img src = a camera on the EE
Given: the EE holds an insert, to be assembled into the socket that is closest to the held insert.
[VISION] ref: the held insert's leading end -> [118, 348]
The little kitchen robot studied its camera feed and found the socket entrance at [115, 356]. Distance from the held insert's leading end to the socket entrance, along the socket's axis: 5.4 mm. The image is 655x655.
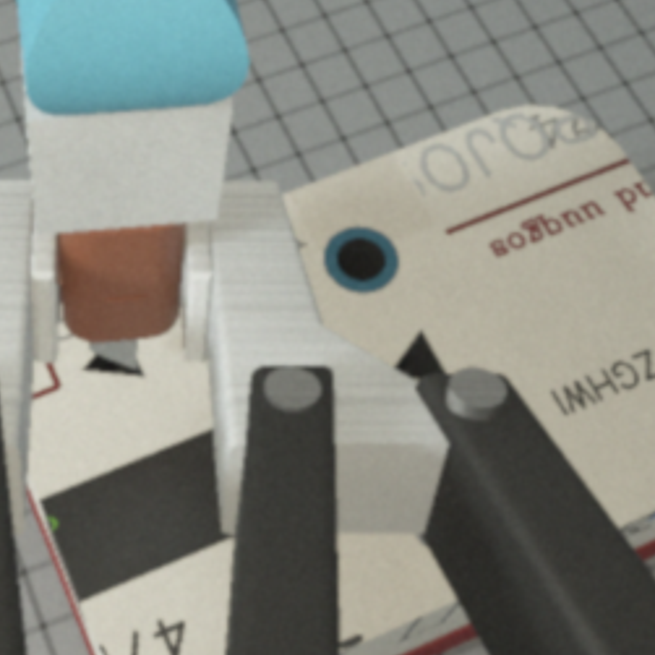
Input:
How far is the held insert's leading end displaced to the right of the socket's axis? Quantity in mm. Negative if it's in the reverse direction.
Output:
0
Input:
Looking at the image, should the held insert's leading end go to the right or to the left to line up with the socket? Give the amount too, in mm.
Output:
0 mm
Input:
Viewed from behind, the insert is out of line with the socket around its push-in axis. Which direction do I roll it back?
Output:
Counterclockwise
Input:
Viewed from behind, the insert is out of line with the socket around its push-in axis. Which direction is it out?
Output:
Clockwise
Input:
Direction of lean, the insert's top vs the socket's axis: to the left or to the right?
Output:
right
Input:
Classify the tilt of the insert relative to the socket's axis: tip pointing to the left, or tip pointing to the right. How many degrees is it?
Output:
left, 3.4°
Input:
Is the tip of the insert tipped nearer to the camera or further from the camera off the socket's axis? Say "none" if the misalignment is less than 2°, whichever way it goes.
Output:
nearer
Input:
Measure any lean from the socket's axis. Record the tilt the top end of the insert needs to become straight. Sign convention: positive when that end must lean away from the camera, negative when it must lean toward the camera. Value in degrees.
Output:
-3.5°
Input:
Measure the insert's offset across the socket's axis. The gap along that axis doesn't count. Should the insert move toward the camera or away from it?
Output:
away
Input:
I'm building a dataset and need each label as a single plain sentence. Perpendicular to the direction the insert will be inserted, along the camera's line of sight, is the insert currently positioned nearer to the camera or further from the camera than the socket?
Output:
It is positioned nearer to the camera.
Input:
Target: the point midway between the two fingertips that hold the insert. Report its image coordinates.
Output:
[120, 226]
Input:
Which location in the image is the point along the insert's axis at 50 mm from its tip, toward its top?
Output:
[126, 50]
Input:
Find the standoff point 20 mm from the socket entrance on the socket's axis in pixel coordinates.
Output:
[107, 278]
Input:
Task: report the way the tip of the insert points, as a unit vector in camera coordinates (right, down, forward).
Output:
[-0.03, 0.51, 0.86]
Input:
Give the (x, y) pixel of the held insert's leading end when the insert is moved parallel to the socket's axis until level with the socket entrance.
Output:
[120, 367]
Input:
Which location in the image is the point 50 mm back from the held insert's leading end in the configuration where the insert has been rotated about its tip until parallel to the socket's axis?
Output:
[91, 84]
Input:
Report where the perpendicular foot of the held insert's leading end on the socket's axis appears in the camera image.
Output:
[113, 337]
